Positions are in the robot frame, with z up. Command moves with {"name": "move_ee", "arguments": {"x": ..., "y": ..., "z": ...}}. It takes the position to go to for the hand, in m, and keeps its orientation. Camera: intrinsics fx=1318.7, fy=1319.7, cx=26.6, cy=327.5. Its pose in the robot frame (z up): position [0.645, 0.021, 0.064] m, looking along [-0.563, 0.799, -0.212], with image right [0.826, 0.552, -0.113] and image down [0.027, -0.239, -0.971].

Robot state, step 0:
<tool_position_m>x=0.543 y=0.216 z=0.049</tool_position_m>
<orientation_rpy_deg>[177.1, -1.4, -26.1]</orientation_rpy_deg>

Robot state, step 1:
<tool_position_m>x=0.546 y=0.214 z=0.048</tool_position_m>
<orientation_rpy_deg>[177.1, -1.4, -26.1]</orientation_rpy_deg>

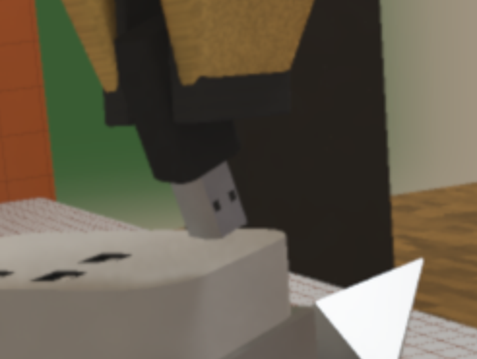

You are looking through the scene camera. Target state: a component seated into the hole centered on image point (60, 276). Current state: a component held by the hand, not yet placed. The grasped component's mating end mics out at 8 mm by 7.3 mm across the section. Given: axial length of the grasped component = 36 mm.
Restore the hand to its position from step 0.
{"name": "move_ee", "arguments": {"x": 0.543, "y": 0.216, "z": 0.049}}
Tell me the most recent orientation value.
[177.1, -1.4, -26.1]
